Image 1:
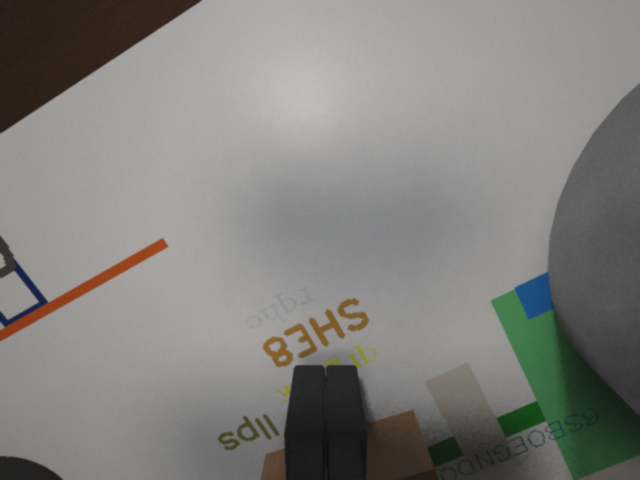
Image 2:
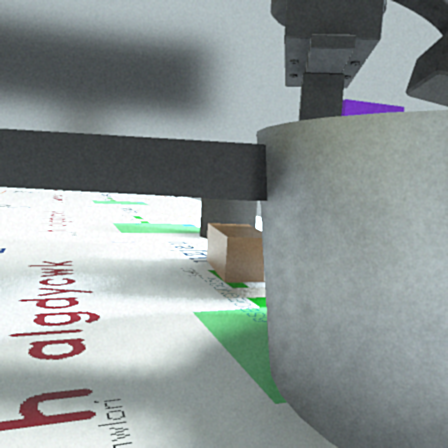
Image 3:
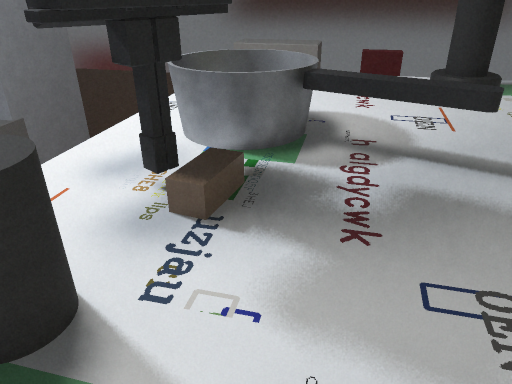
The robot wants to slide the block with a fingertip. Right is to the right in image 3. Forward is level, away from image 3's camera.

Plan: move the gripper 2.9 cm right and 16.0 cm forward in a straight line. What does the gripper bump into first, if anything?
The pan
